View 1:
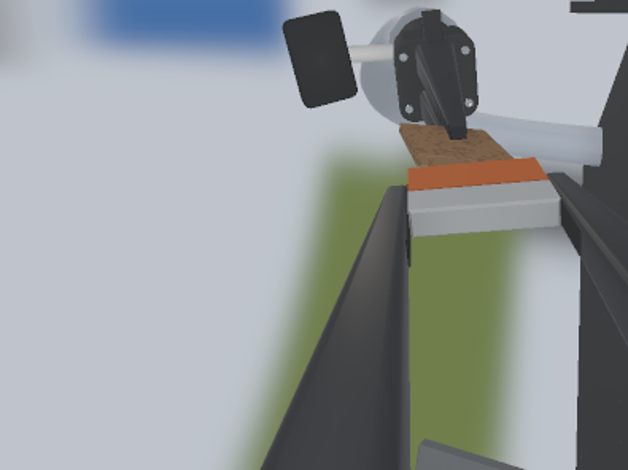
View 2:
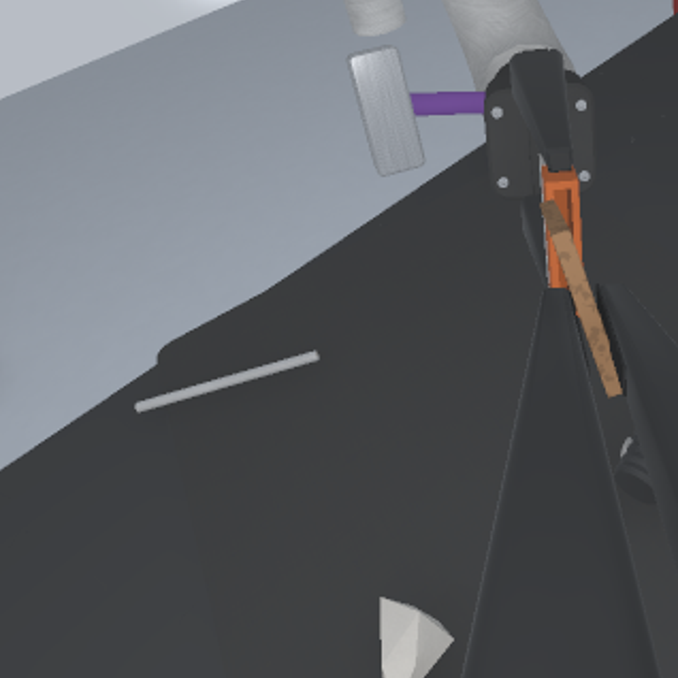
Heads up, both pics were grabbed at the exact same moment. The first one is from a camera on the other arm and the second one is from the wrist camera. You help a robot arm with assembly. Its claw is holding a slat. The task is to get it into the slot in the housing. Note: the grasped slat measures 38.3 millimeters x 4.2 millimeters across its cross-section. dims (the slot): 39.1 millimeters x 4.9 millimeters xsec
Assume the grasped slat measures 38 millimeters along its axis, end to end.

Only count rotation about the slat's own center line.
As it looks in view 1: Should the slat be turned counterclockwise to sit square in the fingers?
Yes
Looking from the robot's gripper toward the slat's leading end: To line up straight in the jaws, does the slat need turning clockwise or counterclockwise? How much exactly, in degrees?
15° clockwise
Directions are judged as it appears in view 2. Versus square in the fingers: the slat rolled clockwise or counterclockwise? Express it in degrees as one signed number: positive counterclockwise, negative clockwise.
+15
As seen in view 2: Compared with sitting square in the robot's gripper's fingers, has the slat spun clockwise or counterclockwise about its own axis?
Counterclockwise
